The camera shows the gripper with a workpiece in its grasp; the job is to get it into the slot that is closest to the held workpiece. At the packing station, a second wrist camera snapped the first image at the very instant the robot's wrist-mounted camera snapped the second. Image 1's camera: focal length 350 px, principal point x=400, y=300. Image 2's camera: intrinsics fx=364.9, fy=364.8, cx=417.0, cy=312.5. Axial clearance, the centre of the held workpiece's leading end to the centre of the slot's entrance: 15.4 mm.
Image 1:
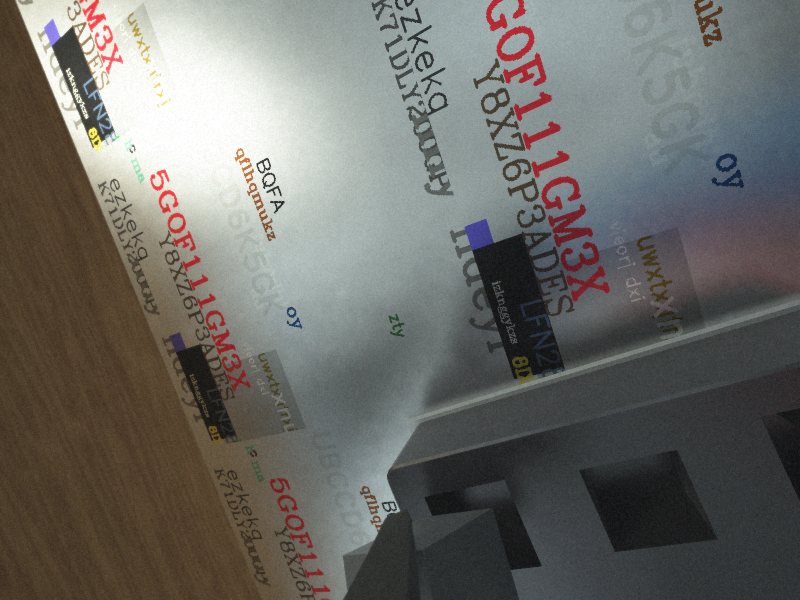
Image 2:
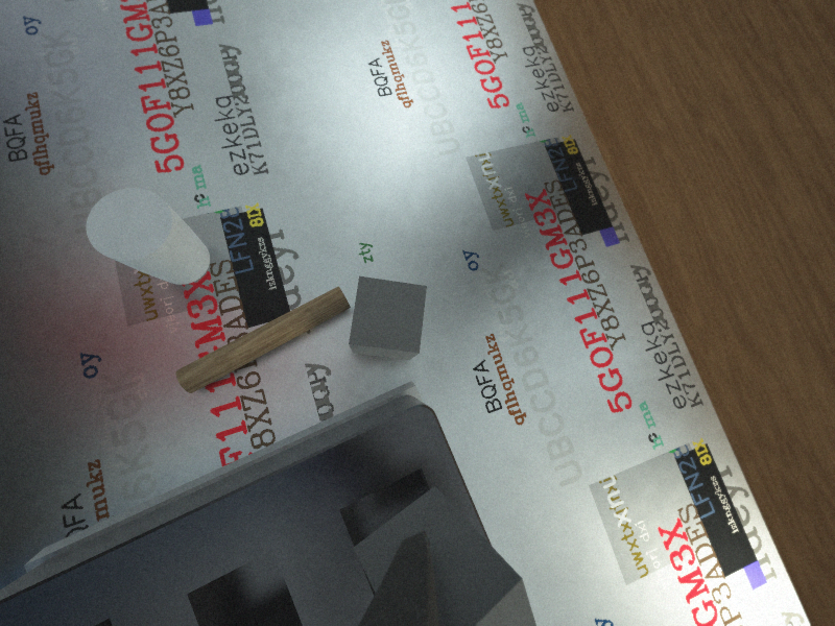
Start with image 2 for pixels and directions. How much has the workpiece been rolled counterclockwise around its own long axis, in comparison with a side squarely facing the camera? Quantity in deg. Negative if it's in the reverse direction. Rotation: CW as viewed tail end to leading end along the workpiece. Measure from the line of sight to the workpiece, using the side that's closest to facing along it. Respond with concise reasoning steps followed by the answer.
Across its leading end, its midline runs from x=370, y=580 to x=447, y=518
Square to the camera, that would run from x=372, y=583 to x=445, y=514
So it's rolled about 7° clockwise
Answer: -7

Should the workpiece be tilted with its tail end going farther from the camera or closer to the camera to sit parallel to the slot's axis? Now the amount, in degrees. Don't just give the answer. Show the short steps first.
Leading end at x=410, y=547
20 mm back along its center line: x=444, y=597
If it were straight, that would be at x=420, y=583
The difference has a component of 27.0 px farther from the camera
At about 3.76 px/mm, that's 27.0 / 3.76 = 7.2 mm
Its tail end leans asin(7.2 / 20) = 21° that way, so its leading end points closer to the camera
Answer: Closer, 21°

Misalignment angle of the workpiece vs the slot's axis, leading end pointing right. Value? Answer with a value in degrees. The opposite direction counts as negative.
-16

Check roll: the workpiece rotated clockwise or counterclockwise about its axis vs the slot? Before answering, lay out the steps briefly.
Across its leading end, its midline runs from x=370, y=580 to x=447, y=518
Matched to the slot, that would run from x=369, y=579 to x=447, y=519
So it's rolled about 2° counterclockwise
Answer: Counterclockwise

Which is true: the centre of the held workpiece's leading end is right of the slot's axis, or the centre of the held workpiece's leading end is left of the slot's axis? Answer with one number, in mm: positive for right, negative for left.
2.5

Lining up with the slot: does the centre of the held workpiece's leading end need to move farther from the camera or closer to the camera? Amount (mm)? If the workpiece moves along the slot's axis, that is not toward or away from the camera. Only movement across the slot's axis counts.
Farther, 0.4 mm
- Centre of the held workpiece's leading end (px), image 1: x=467, y=564
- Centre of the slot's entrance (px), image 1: x=480, y=530
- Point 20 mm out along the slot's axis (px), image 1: x=472, y=574
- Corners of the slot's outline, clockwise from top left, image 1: x=424, y=497, x=504, y=480, x=542, y=566, x=457, y=576
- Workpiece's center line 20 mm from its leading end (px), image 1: x=434, y=590
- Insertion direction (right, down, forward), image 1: [0.33, -0.11, 0.94]
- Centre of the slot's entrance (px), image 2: x=398, y=530
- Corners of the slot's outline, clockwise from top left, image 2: x=339, y=509, x=421, y=468, x=455, y=550, x=374, y=597
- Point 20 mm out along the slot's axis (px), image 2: x=405, y=559
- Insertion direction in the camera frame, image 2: [-0.16, 0.13, 0.98]
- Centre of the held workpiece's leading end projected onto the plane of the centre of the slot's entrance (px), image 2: x=404, y=527
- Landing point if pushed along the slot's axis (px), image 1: x=474, y=531
